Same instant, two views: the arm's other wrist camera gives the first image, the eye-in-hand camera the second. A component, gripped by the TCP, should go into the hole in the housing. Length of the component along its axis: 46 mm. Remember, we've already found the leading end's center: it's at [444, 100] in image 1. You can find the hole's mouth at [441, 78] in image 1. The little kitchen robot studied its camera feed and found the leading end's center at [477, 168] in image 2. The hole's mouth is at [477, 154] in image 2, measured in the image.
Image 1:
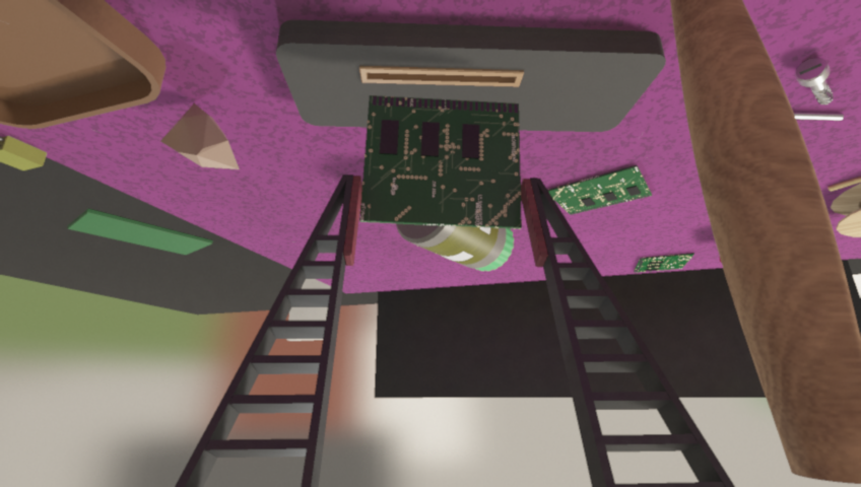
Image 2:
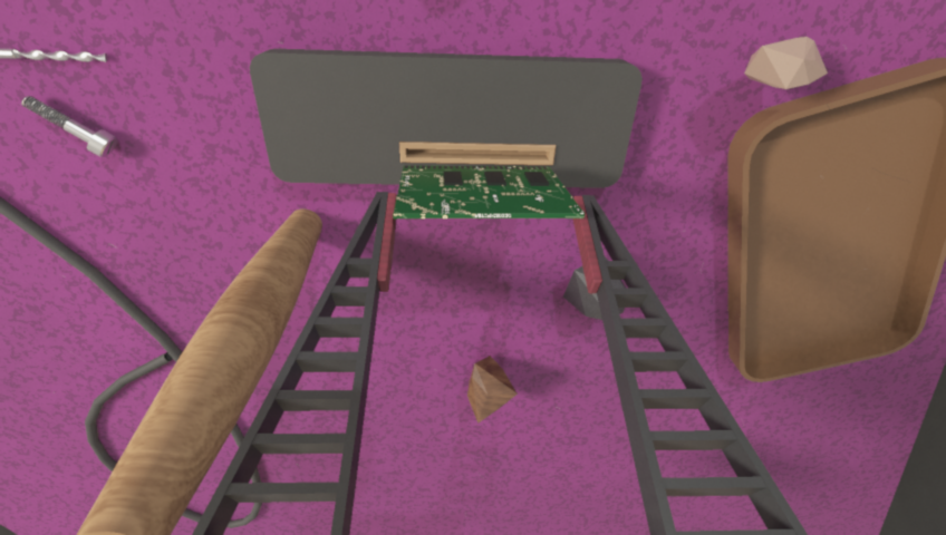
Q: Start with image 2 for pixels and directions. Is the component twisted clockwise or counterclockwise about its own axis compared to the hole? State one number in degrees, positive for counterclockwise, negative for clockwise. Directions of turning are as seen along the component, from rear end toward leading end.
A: 0
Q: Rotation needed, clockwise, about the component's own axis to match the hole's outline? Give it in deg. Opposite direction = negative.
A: 0
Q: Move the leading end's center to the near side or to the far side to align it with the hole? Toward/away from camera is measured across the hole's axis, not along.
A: Near side
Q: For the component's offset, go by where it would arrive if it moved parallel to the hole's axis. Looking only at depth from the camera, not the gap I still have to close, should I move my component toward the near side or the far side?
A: Toward the near side.
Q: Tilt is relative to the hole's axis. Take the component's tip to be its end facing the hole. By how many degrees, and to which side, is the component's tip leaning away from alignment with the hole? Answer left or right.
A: 3 degrees, left
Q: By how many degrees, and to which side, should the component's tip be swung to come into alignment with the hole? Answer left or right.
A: 3 degrees, right
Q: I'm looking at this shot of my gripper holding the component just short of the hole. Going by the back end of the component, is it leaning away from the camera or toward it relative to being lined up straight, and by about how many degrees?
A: Toward the camera, 4°
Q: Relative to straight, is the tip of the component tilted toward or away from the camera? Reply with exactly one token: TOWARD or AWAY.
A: AWAY
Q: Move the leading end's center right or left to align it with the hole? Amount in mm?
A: Right, 0.9 mm
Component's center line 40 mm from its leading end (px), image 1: [441, 206]
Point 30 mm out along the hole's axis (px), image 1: [443, 149]
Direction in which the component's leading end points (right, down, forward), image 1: [0.03, -0.97, 0.25]
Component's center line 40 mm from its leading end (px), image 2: [488, 207]
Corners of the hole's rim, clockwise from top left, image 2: [405, 148], [549, 151], [548, 160], [405, 157]
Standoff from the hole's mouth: 10.8 mm
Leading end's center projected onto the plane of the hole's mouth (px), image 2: [476, 157]
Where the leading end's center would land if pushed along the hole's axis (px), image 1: [443, 75]
